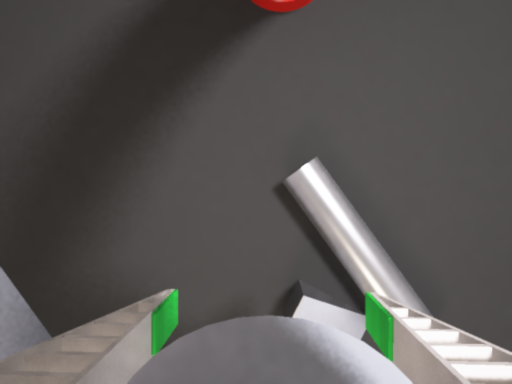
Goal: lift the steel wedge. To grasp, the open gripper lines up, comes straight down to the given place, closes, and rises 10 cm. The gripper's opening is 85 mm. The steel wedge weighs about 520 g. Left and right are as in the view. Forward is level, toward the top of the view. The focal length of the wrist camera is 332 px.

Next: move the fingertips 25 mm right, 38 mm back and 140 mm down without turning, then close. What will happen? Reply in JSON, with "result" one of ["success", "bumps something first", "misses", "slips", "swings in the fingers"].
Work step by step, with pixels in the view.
Open fingertips: [251, 293] and [348, 295]
Their height above the table: 25 mm
Way in: clear.
The fingers overlap it by 21 mm from their tips.
They meet a corner or a slope.
That's too steep for friction to hold.
Answer: {"result": "slips"}
